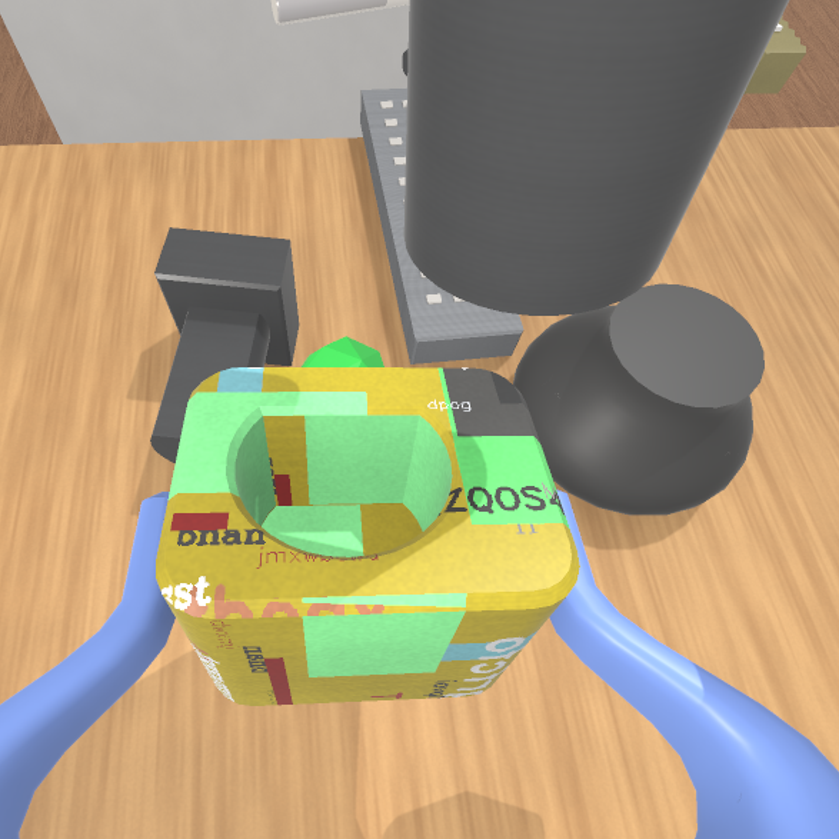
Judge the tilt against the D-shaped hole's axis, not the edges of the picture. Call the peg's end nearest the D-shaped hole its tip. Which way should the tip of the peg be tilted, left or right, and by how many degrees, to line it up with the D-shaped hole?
Left, 5 degrees
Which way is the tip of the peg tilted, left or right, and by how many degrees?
Right, 5 degrees
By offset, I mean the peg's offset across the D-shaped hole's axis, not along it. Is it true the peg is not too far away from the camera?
No
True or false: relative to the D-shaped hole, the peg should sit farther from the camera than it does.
False
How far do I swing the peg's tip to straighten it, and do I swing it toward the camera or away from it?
6°, toward the camera
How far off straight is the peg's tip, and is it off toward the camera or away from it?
6°, away from the camera
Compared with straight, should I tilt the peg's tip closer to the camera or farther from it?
Closer to the camera.
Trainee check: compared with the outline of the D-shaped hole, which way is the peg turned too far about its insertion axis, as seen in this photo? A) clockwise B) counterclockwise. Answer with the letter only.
A
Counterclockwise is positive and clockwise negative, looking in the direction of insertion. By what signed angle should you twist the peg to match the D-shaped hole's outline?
+14°
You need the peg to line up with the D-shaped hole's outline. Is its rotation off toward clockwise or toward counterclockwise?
It's off toward clockwise.
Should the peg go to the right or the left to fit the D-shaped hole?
It should go to the left.
